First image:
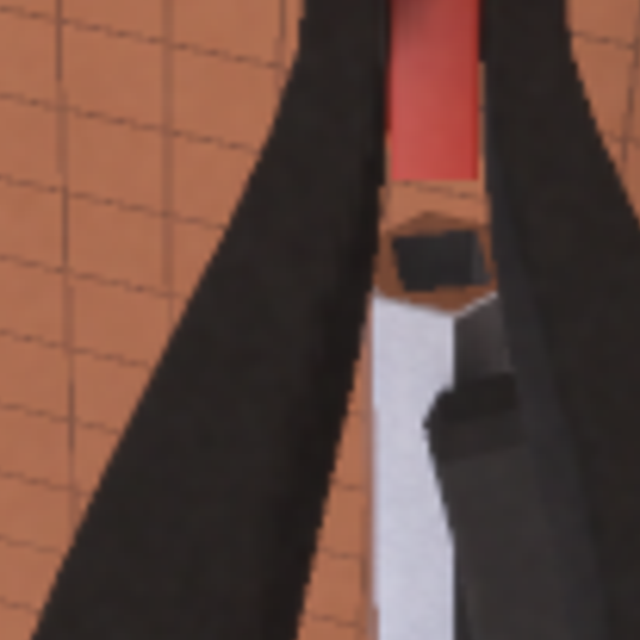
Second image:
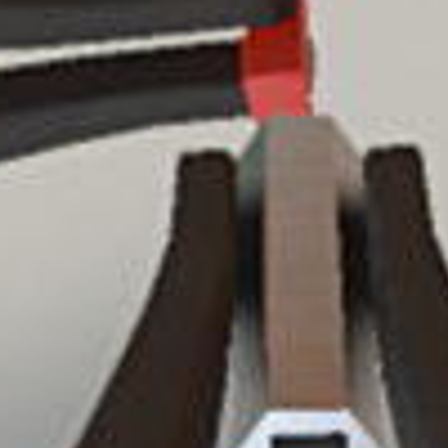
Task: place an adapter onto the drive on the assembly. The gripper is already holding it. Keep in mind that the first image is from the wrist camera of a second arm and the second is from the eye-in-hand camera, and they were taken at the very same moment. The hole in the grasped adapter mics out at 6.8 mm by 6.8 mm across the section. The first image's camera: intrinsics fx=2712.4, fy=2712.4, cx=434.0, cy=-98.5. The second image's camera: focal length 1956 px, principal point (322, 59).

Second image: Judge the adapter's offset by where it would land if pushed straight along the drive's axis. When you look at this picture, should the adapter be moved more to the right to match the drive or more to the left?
left

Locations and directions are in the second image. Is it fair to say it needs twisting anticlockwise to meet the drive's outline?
Yes

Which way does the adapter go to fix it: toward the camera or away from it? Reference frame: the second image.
Away from the camera, 1 mm.

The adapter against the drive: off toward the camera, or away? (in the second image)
toward the camera
